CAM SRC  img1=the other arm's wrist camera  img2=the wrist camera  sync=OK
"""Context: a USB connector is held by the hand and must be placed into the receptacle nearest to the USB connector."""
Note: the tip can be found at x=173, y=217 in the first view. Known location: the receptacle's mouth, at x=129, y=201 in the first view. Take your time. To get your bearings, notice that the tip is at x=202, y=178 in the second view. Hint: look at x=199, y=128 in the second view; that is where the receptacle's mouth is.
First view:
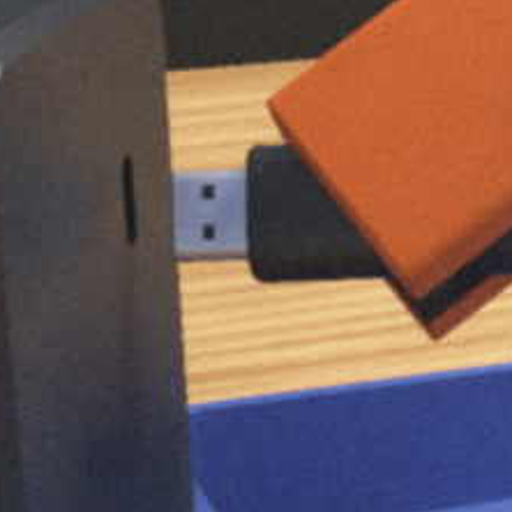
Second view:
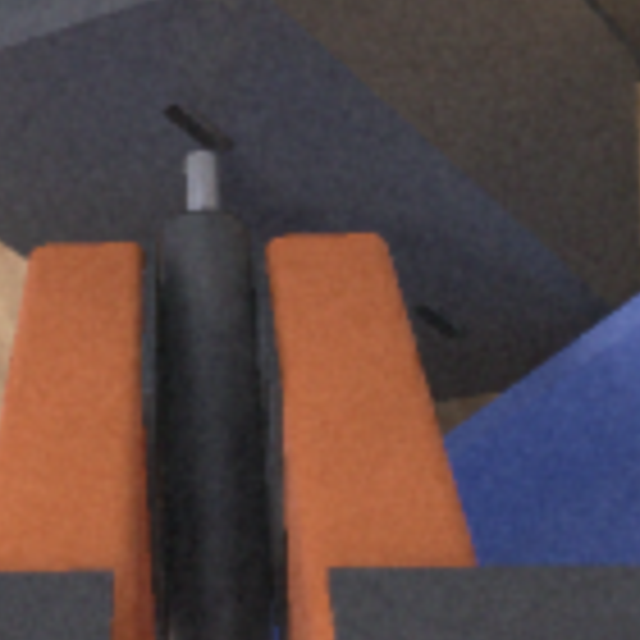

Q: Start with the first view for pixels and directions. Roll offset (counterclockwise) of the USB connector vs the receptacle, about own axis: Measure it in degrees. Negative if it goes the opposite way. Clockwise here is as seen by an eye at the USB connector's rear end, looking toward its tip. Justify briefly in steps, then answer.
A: Across its tip, its midline runs from x=173, y=172 to x=173, y=261
Matched to the receptacle, that would run from x=168, y=172 to x=178, y=261
So it's rolled about 32° clockwise
Answer: -32
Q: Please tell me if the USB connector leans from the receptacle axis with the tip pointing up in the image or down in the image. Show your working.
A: Tip at x=173, y=217
10 mm back along its center line: x=285, y=213
If it were straight, that would be at x=282, y=223
The difference has a component of 10.1 px up in the image
At about 11.28 px/mm, that's 10.1 / 11.28 = 0.9 mm
Its rear end leans asin(0.9 / 10) = 5° that way, so its tip points down in the image
Answer: down
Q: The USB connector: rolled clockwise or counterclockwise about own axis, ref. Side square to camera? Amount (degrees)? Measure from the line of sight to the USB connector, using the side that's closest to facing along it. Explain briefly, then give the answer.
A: Across its tip, its midline runs from x=173, y=172 to x=173, y=261
Square to the camera, that would run from x=170, y=171 to x=176, y=263
So it's rolled about 15° clockwise
Answer: 15° clockwise
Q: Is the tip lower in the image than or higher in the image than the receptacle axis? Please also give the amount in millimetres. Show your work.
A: Tip at x=173, y=217, receptacle at x=129, y=201
Gap along the axis ≈ 4.1 mm
Pushed straight in, it lands at x=129, y=214
Its miss has a component of 13.6 px down in the image
Scale that way ≈ 11.25 px/mm
Offset = 13.6 / 11.25 = 1.2 mm
Answer: 1.2 mm lower
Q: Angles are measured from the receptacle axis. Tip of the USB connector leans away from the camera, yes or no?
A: No
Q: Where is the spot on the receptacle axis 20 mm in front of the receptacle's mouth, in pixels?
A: x=348, y=213
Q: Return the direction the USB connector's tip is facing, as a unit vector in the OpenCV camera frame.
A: [-1.00, 0.04, -0.02]
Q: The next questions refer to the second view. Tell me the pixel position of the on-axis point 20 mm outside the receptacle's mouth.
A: x=183, y=349
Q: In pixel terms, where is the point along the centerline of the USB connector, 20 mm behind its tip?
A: x=211, y=390
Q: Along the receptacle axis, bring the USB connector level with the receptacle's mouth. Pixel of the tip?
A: x=205, y=135
